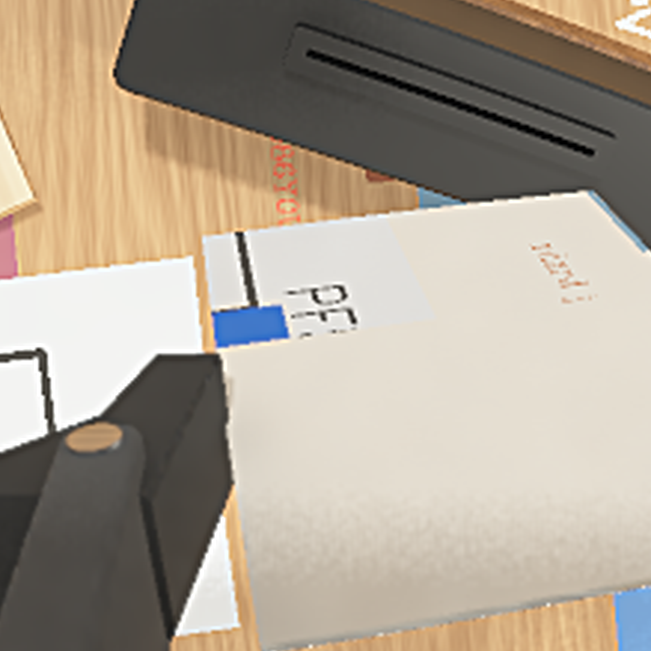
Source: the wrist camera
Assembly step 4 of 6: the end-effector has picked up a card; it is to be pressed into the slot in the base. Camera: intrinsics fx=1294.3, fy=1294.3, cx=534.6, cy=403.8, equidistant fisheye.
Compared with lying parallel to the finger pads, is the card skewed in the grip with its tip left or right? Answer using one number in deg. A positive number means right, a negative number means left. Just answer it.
-16

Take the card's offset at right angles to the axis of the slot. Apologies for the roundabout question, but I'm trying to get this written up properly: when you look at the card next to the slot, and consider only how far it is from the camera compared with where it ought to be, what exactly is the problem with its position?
It's too close to the camera

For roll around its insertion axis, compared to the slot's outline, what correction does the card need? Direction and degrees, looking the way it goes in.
Clockwise 23°

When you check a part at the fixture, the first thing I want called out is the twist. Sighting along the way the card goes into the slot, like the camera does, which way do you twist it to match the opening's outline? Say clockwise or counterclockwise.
clockwise

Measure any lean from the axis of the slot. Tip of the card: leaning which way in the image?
Left

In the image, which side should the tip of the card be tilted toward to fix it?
Right
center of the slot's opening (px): (453, 102)
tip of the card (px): (401, 214)
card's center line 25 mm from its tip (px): (440, 286)
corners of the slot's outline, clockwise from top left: (312, 49), (591, 148), (588, 156), (309, 58)
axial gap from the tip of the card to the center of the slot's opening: 57 mm
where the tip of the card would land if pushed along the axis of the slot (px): (396, 101)
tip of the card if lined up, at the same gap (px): (475, 216)
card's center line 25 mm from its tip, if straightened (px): (405, 289)
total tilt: 9°
